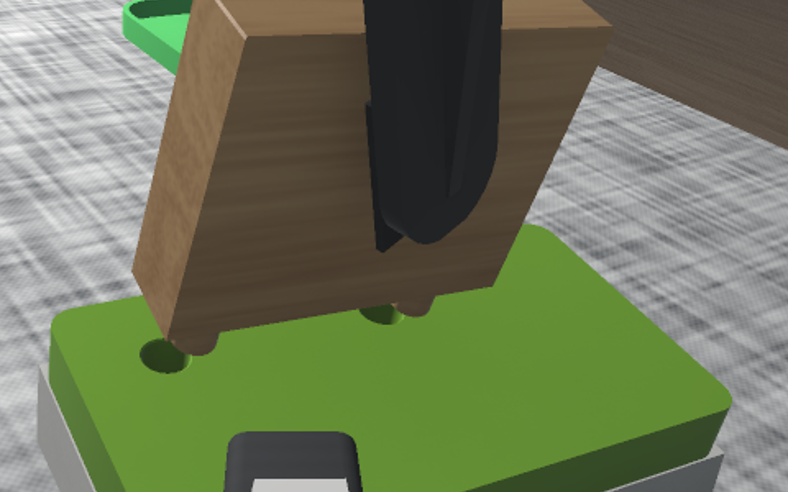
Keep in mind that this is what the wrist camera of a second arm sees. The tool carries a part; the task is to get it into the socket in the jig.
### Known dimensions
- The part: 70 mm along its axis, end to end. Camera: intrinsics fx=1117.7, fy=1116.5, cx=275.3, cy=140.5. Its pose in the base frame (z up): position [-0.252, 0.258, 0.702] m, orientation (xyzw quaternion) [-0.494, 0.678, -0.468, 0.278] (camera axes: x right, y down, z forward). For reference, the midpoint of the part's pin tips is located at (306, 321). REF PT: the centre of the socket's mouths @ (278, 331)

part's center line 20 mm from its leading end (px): (334, 242)
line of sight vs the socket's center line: 51°
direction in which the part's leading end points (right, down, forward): [-0.24, 0.80, 0.55]
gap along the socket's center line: 7 mm
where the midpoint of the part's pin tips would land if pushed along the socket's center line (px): (301, 348)
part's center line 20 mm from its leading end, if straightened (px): (322, 235)
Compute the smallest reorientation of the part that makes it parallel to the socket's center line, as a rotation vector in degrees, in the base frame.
[-4, 7, 0]
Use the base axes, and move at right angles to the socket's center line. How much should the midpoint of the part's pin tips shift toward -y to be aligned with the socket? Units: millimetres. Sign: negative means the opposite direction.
-3
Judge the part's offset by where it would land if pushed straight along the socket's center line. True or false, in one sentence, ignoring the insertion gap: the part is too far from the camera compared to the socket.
False, it is not too far from the camera.
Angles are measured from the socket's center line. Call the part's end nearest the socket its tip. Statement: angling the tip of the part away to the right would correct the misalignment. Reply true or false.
true
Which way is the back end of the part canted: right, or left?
It's canted right.
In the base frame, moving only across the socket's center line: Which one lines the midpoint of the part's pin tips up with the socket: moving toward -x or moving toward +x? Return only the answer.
+x
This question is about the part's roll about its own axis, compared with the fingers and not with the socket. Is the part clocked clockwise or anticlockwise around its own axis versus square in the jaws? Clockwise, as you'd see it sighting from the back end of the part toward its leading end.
clockwise
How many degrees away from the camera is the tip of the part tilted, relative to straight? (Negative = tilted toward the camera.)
4°
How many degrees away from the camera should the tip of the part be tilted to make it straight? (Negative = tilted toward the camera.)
-4°
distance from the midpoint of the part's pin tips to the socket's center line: 6 mm
